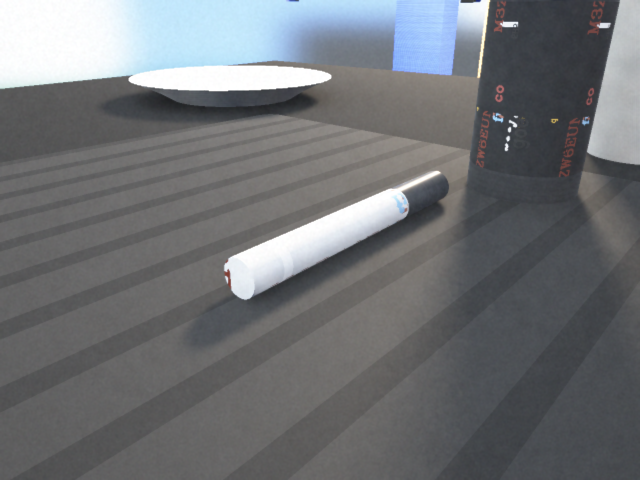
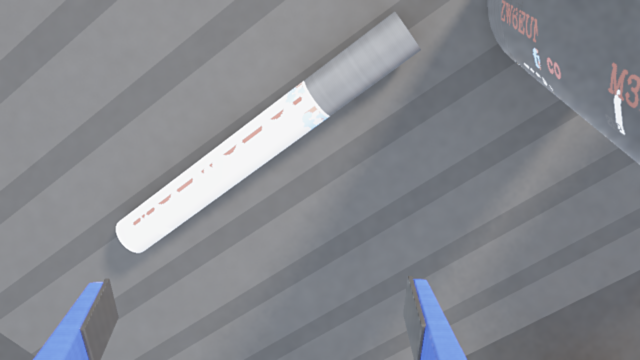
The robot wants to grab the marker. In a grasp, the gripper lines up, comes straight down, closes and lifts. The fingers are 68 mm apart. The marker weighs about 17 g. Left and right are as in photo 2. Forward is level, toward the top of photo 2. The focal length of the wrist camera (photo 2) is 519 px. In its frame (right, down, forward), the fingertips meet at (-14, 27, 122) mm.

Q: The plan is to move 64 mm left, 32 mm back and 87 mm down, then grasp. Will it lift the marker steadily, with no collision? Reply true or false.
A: false

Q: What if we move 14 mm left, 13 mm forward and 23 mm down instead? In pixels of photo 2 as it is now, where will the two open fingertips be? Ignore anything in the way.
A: (77, 198) and (340, 197)

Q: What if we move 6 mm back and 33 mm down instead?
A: (154, 235) and (384, 234)
